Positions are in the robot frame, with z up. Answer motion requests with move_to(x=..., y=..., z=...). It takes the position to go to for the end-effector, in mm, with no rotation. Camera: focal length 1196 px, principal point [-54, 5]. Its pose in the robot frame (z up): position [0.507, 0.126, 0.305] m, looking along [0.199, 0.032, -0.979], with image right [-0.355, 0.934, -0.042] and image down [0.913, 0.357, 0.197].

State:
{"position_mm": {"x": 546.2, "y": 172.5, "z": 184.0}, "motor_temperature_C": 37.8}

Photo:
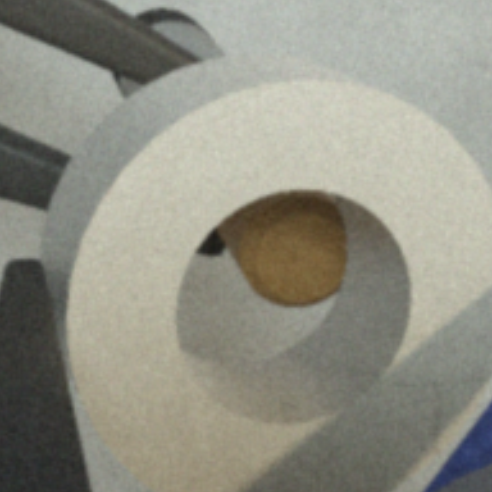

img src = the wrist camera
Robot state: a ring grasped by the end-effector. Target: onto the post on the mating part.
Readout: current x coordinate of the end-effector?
546.2
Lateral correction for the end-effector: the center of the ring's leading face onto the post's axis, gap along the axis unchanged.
move_to(x=545.3, y=181.4, z=183.6)
